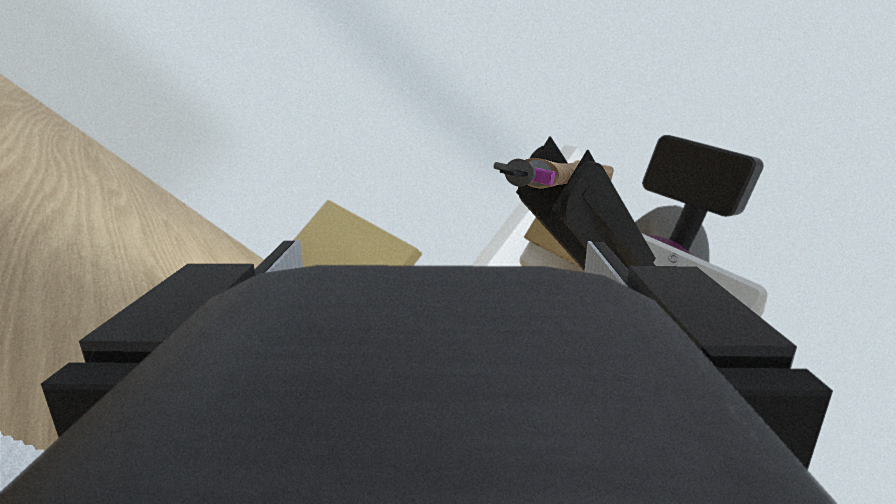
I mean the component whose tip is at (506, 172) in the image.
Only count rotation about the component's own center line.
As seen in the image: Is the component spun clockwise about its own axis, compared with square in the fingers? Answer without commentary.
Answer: No
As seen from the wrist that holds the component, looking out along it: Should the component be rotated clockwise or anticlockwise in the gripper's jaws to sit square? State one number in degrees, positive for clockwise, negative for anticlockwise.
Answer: -8.6
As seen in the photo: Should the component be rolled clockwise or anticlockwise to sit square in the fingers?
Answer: Clockwise
